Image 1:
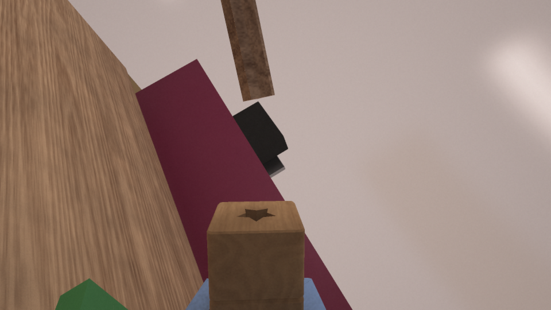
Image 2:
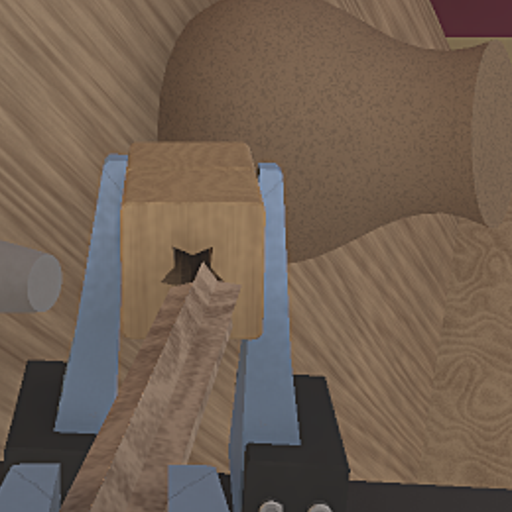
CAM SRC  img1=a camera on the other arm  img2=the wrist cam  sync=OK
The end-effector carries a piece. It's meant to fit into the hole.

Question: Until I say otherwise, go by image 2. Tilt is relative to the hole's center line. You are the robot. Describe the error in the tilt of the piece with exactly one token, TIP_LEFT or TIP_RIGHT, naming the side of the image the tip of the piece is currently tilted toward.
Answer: TIP_RIGHT
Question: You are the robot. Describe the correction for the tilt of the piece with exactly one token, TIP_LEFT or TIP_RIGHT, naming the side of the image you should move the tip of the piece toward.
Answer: TIP_LEFT
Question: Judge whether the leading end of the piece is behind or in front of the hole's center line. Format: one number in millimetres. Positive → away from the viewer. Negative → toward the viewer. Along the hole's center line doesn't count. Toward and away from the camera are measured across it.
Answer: -9
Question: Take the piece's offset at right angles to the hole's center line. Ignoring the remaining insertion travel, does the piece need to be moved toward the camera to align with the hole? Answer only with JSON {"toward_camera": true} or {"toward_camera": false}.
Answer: {"toward_camera": false}
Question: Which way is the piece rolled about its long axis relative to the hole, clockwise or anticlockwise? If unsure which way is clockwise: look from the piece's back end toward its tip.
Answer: Clockwise
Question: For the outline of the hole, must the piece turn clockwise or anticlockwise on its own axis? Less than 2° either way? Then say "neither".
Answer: Anticlockwise
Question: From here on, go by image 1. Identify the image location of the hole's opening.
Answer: x=256, y=214
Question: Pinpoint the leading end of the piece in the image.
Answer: x=259, y=98
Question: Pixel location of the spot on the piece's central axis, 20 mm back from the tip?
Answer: x=242, y=18
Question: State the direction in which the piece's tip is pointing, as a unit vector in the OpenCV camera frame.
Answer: [0.20, 0.97, 0.16]
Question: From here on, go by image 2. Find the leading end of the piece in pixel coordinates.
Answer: x=207, y=297
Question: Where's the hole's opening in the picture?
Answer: x=192, y=272
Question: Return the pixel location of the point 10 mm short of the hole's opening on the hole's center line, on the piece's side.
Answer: x=193, y=301
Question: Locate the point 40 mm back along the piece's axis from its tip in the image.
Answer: x=125, y=497
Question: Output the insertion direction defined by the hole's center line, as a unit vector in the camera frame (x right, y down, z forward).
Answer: [0.01, -0.19, 0.98]
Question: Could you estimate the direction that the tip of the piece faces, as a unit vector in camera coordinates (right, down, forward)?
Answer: [0.21, -0.19, 0.96]
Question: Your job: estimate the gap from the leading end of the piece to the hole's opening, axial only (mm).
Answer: 28 mm
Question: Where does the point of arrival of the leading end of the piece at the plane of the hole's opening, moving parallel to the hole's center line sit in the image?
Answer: x=201, y=214
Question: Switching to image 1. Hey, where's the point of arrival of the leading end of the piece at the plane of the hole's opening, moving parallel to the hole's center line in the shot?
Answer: x=260, y=202
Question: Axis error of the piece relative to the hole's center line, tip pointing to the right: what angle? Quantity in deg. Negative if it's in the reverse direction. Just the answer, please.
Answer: 11.7
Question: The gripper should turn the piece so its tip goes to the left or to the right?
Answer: So the tip goes to the left.
